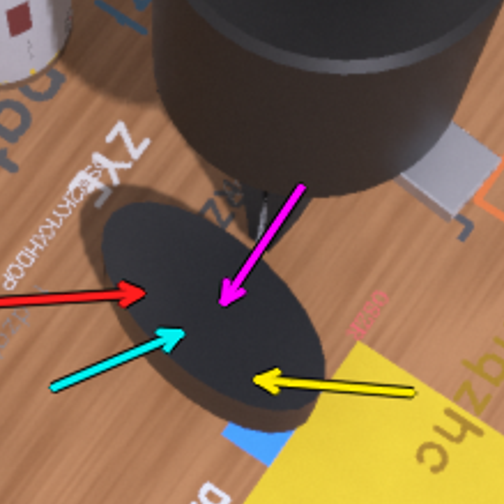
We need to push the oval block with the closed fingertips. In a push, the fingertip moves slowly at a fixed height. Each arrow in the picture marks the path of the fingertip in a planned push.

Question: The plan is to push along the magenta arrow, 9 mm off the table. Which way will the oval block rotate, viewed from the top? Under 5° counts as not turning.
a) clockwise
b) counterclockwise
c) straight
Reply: c

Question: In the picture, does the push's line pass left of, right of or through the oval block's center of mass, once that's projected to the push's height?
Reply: Through it

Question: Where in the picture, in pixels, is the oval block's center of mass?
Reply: [210, 318]

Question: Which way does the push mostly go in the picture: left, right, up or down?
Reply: down

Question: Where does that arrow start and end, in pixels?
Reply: From [301, 187] to [224, 301]
